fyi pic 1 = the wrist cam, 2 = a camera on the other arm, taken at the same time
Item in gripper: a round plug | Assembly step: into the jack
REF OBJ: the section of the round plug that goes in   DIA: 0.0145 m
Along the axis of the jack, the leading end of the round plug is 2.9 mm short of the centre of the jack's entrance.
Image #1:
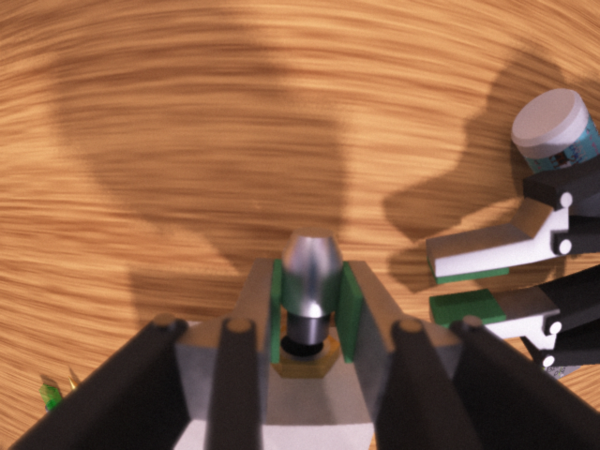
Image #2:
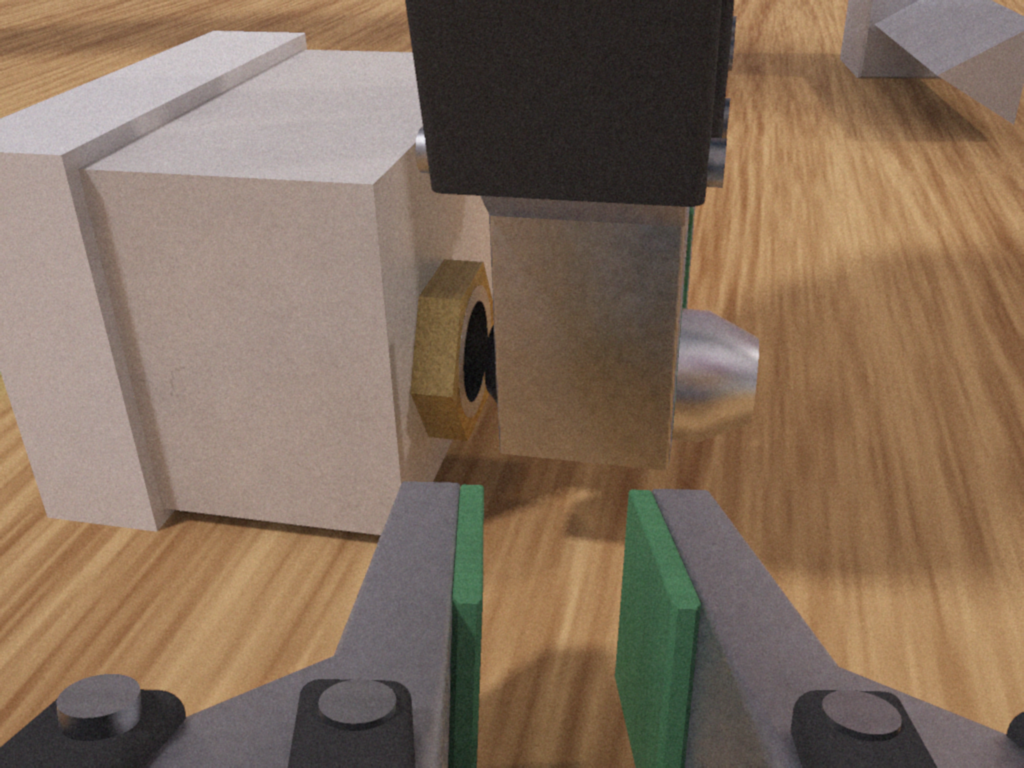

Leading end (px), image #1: (307, 337)
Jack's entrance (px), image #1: (302, 343)
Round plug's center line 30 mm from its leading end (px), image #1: (312, 256)
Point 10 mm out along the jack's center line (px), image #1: (303, 319)
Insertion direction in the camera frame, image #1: [-0.04, 0.96, 0.26]
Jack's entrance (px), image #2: (475, 351)
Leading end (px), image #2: (492, 358)
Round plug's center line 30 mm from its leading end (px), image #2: (698, 376)
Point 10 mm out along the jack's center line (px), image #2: (541, 357)
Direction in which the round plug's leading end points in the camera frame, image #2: [-0.98, -0.09, 0.19]
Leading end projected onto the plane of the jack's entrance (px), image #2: (473, 356)
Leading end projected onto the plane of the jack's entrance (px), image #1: (306, 343)
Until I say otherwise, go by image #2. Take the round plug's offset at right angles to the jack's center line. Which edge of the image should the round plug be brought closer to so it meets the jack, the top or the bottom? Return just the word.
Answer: top
